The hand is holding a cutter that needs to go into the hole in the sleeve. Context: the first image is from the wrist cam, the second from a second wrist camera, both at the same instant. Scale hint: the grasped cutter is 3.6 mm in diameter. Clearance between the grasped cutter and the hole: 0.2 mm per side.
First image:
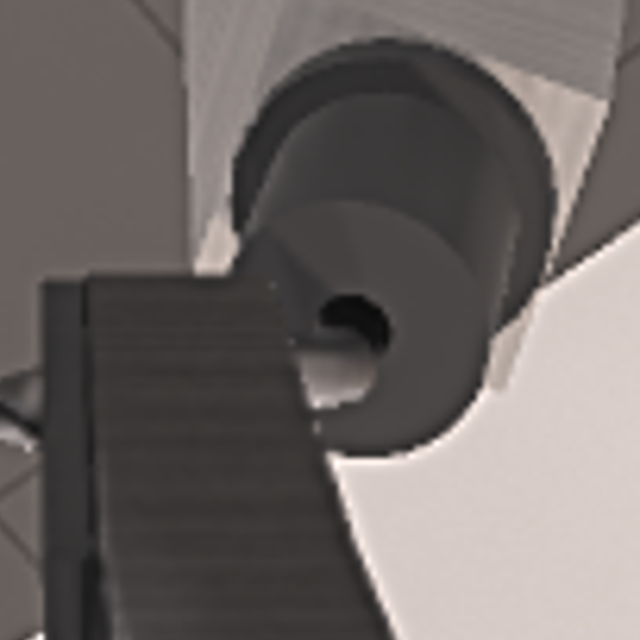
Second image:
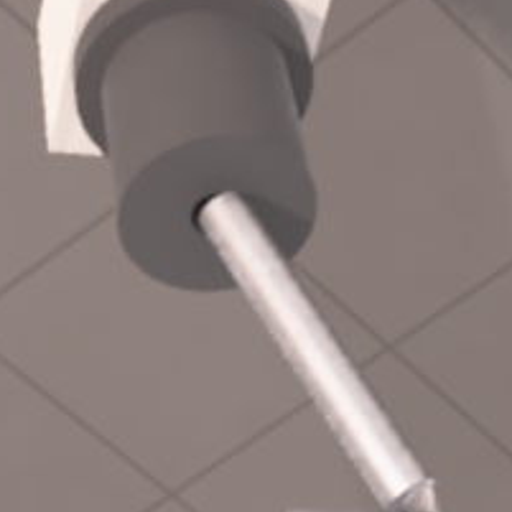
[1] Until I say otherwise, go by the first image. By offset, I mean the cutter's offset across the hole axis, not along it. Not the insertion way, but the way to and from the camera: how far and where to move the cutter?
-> 1 mm closer to the camera
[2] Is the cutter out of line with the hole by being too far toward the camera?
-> No
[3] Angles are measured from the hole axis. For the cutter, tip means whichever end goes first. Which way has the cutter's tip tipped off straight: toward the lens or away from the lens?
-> Away from the lens, by 13°.
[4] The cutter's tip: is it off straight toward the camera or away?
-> Away, by 13°.
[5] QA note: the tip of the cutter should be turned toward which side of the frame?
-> Left
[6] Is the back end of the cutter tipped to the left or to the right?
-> left
